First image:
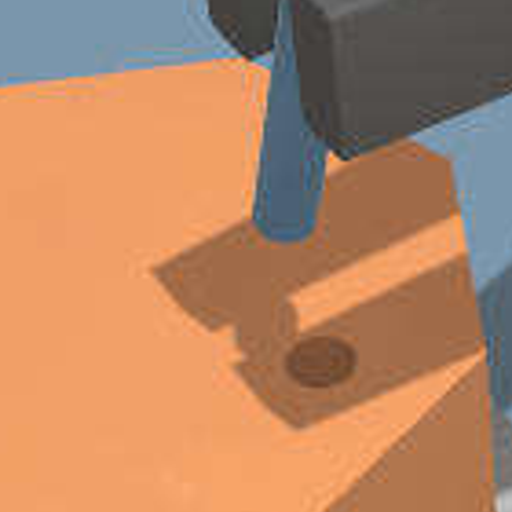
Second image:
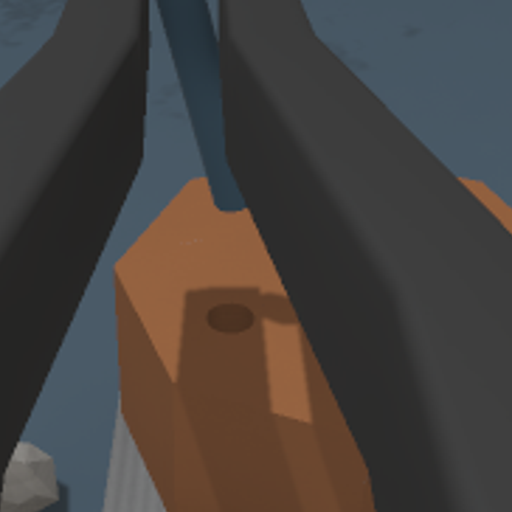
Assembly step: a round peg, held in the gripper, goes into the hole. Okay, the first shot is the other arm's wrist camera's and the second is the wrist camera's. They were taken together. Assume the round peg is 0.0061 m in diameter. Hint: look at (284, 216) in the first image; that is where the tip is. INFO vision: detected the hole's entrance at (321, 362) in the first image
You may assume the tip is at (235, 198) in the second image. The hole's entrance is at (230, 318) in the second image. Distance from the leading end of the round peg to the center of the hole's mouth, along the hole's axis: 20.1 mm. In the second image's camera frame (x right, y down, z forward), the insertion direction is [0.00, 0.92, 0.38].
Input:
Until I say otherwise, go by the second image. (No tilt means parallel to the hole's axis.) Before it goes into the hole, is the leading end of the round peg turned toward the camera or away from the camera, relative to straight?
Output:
away
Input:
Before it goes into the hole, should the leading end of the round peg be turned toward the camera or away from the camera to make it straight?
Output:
toward
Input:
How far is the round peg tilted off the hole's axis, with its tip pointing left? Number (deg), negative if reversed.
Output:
-13
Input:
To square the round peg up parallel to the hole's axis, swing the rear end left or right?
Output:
Right
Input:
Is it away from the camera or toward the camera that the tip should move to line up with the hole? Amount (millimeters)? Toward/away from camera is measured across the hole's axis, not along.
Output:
Toward, 1.8 mm
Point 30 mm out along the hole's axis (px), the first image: (293, 131)
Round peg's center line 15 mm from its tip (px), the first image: (299, 113)
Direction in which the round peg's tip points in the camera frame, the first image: [-0.14, 0.52, 0.84]
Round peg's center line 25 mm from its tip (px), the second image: (193, 45)
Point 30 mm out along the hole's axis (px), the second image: (234, 143)
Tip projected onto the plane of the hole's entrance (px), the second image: (232, 310)
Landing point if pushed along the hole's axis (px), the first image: (303, 367)
